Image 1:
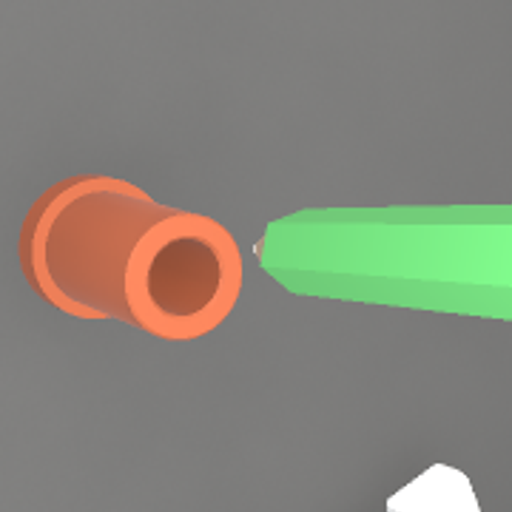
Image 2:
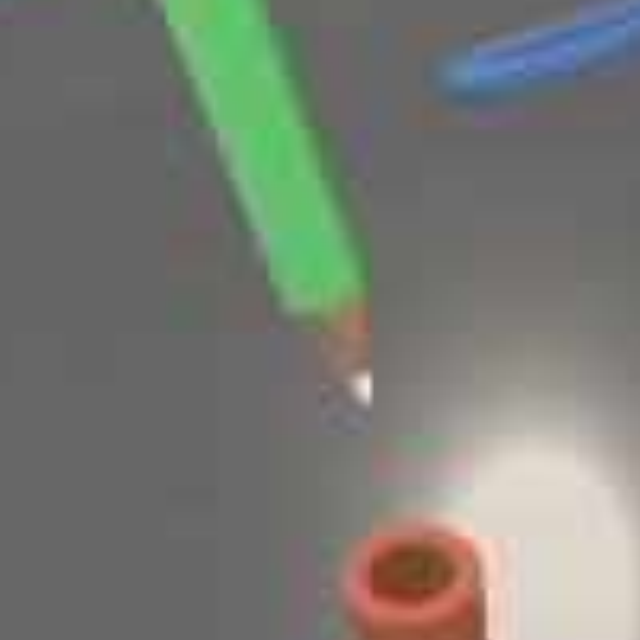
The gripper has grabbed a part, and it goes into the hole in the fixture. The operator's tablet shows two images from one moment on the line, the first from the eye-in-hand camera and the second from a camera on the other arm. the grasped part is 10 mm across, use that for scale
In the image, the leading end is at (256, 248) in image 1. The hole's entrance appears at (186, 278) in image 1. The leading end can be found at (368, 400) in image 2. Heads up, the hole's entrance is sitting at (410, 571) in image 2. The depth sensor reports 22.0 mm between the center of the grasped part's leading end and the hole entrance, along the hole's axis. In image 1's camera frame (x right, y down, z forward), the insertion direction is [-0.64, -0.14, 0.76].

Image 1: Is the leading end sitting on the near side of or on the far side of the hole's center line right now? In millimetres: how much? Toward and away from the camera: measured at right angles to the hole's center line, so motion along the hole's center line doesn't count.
4.0 mm to the near side

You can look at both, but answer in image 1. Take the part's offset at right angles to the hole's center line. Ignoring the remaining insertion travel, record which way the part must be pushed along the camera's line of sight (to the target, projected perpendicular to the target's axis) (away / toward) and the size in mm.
Away, 4.0 mm

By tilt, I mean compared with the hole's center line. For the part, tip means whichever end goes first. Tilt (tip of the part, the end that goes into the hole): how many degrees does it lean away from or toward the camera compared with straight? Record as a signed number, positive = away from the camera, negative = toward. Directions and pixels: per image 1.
13°

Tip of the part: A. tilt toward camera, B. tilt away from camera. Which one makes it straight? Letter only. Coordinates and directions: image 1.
A

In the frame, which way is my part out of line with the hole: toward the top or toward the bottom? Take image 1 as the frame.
top

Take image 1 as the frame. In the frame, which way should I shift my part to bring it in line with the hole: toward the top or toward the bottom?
bottom

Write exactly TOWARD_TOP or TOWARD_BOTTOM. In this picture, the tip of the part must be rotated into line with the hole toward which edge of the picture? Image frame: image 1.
TOWARD_TOP
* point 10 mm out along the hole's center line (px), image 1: (221, 289)
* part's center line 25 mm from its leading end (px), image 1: (328, 252)
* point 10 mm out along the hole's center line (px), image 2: (403, 512)
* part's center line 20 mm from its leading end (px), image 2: (311, 253)
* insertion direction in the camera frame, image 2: [0.01, 0.68, 0.73]
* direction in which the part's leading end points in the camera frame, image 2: [0.23, 0.72, 0.66]
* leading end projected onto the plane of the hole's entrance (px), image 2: (386, 534)
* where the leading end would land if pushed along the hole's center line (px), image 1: (177, 225)
